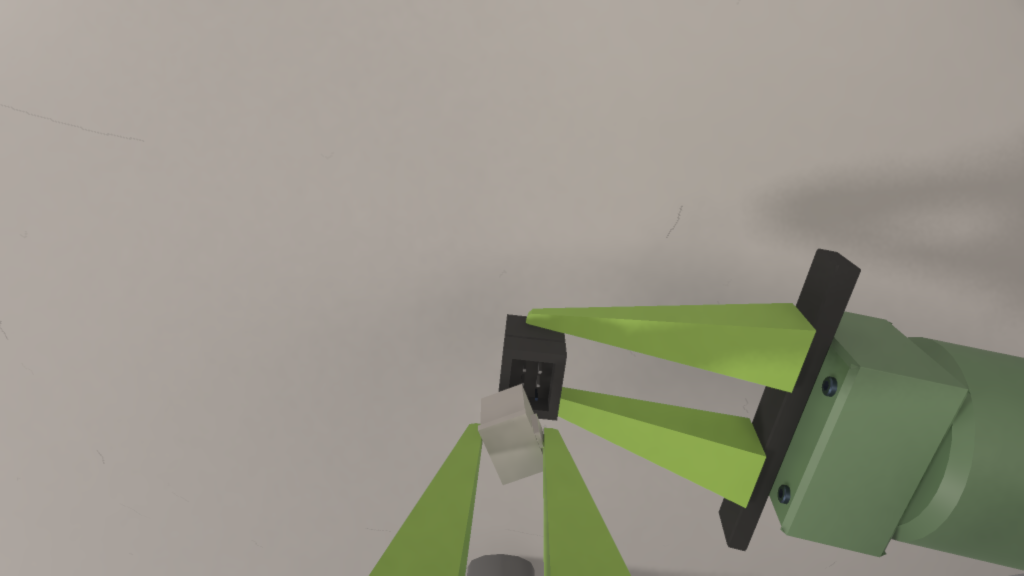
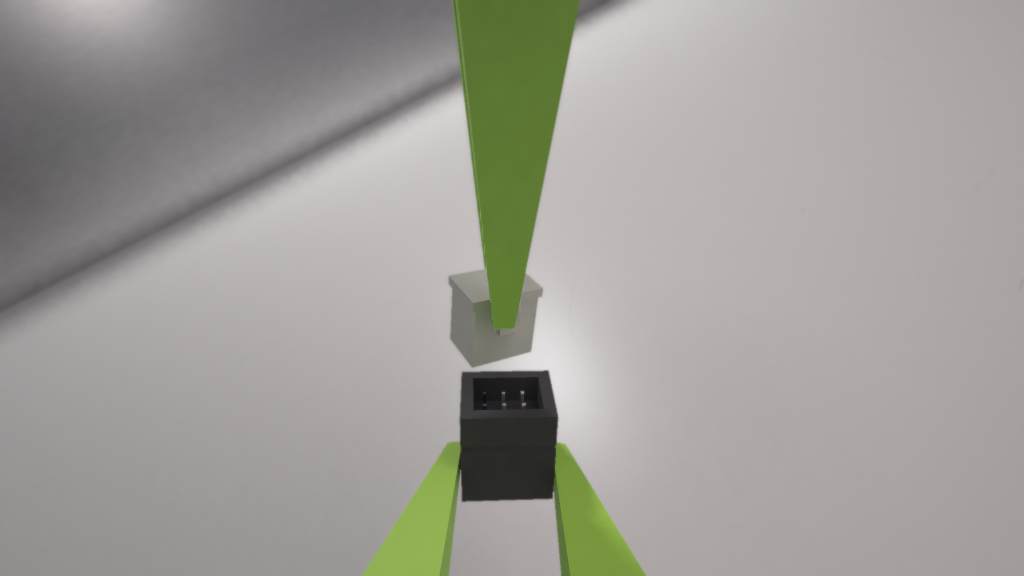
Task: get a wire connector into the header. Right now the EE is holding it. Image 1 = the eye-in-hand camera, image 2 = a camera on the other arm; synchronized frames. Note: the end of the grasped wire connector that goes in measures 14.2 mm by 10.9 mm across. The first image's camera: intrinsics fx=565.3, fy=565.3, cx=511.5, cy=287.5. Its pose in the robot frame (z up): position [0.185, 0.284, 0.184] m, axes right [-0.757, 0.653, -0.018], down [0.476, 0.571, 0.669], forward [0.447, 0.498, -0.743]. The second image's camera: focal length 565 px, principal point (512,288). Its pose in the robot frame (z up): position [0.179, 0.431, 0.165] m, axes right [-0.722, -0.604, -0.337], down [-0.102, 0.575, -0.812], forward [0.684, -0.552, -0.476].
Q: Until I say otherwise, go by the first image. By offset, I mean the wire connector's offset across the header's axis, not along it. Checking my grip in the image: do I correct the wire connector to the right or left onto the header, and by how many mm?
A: Right, 4.8 mm

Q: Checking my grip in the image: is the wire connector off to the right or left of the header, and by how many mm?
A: Left, 4.8 mm

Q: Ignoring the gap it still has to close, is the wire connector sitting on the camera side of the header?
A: No

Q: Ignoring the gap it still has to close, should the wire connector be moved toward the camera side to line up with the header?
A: Yes

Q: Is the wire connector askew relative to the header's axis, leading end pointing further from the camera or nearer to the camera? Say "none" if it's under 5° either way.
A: none

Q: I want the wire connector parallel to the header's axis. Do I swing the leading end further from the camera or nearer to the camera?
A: Nearer

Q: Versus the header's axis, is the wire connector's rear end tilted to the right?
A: Yes

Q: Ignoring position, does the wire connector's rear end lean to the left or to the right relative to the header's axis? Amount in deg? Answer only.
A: Right, 5°

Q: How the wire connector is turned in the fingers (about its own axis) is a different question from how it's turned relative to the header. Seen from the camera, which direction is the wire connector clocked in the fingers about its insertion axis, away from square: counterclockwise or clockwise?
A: counterclockwise

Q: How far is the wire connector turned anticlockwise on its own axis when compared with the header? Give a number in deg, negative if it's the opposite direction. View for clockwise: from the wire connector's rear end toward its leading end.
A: 26

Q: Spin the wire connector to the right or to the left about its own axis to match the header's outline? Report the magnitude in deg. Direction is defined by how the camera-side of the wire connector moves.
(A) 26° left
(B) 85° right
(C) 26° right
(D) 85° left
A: C
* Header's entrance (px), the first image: (530,385)
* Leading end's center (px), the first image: (511,413)
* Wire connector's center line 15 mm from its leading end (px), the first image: (513,447)
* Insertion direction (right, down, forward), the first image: [0.04, -0.35, 0.94]
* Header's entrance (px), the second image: (507,392)
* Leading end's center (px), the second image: (490,346)
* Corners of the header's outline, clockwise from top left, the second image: (473,378), (538,377), (544,408), (472,410)
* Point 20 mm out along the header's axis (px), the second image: (508,311)
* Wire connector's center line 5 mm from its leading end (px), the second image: (491,327)
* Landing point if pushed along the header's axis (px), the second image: (490,380)
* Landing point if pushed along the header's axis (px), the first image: (512,395)
